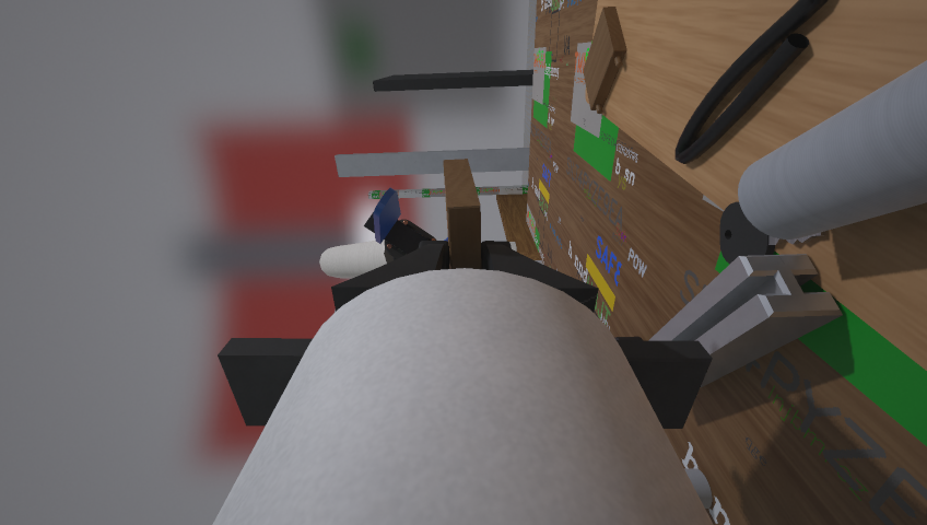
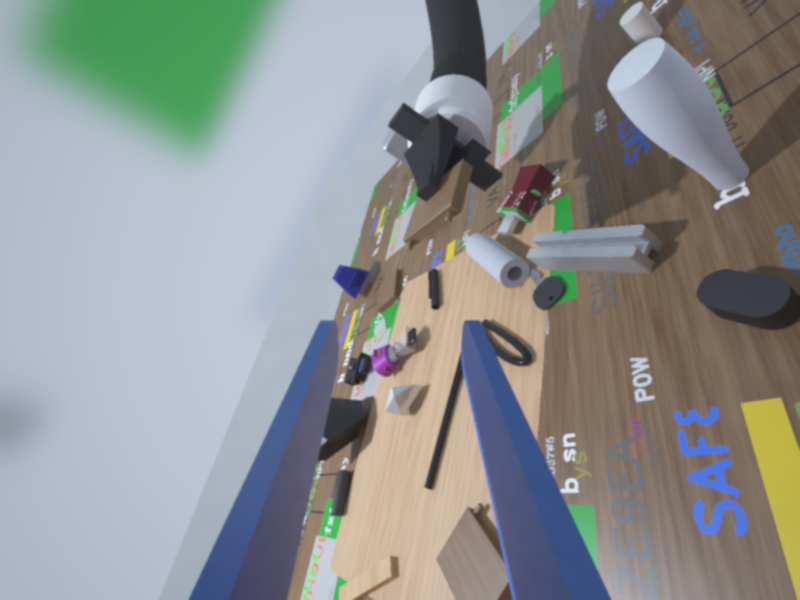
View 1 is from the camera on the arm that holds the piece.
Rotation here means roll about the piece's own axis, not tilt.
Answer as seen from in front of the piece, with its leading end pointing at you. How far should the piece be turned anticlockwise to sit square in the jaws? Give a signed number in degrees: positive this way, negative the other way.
+2

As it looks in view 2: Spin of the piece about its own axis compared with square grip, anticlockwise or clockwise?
Clockwise

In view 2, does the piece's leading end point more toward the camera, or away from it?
Toward

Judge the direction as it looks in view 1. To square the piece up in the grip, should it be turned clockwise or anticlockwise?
Clockwise

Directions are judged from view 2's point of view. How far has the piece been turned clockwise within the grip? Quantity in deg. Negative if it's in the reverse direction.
+2
